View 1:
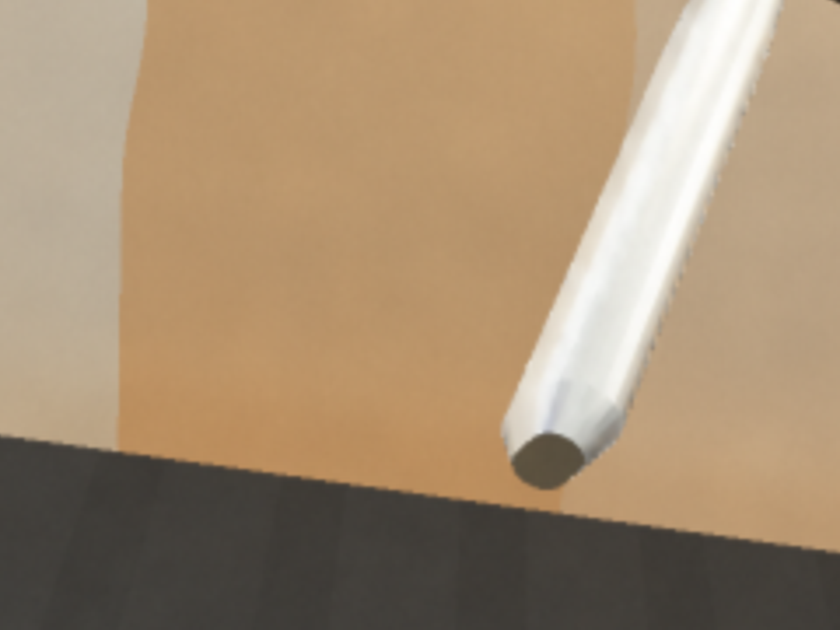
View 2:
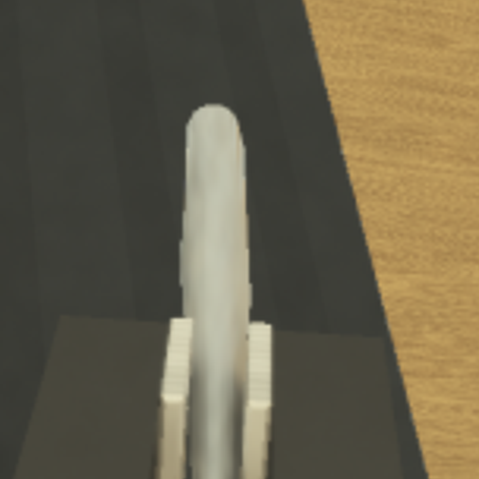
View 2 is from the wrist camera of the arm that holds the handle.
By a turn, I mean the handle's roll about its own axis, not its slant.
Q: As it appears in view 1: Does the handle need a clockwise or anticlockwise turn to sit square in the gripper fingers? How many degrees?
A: 16° anticlockwise
